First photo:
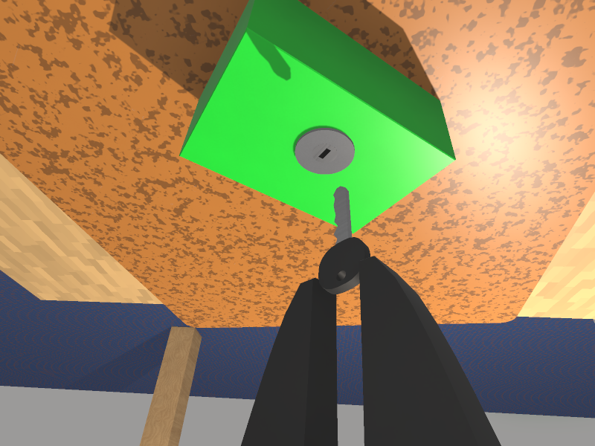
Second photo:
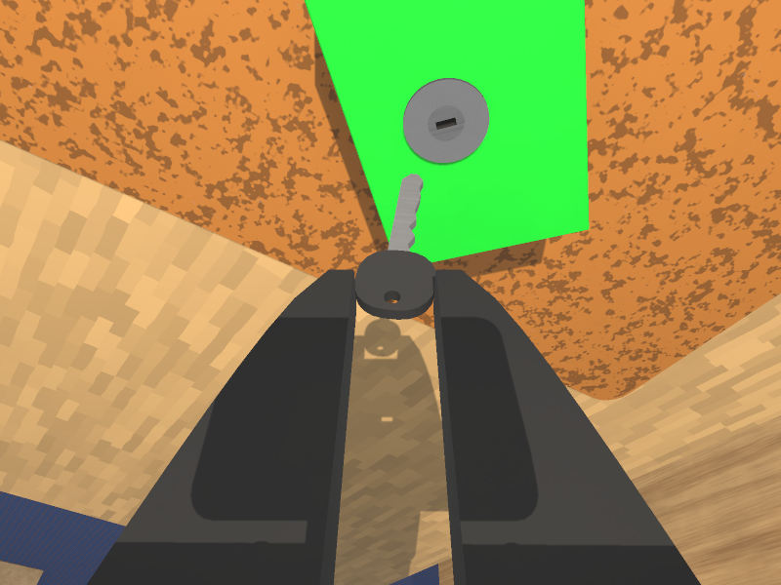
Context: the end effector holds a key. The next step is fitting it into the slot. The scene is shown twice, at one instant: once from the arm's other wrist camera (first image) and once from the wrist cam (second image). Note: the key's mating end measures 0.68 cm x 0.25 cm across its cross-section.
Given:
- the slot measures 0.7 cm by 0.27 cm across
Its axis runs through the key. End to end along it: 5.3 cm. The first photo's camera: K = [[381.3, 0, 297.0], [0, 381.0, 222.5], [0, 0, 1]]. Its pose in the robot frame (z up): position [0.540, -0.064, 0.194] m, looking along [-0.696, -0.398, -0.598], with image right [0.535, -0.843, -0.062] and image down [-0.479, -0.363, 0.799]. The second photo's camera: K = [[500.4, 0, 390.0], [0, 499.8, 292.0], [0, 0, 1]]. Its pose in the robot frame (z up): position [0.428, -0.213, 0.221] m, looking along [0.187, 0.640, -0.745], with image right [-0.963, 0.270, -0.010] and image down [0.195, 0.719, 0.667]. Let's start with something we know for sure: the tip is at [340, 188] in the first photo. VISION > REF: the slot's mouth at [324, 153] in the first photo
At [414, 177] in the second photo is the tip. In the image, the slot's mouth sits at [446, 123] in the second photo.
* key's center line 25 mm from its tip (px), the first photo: [342, 228]
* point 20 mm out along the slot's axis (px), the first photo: [323, 182]
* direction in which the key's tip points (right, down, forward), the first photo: [0.06, -0.67, 0.74]
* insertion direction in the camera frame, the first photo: [0.06, -0.80, 0.60]
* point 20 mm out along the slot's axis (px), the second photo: [450, 149]
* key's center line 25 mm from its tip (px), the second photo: [404, 232]
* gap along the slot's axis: 32.6 mm
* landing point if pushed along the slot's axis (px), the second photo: [412, 131]
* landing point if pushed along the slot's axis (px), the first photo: [339, 138]

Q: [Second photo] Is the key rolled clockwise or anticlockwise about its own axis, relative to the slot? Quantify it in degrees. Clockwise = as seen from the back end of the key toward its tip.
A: 15° clockwise

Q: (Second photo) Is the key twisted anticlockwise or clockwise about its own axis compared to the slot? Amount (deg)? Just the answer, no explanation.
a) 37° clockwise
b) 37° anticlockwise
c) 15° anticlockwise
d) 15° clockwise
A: d

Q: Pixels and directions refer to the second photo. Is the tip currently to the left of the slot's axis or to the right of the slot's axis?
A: left

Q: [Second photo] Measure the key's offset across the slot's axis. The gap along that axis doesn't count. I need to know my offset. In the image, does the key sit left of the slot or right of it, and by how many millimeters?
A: Left of it, 12.1 mm

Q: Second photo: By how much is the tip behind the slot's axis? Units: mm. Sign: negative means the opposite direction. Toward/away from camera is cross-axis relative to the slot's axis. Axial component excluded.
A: +1.1

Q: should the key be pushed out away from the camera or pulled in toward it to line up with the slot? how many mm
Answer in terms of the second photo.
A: pulled in toward the camera, 1.1 mm

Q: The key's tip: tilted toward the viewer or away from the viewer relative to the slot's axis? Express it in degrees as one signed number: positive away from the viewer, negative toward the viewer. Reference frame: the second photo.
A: -7

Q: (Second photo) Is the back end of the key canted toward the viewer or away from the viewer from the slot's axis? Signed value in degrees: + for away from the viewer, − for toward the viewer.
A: +7

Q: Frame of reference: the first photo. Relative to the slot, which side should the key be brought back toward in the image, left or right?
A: Left
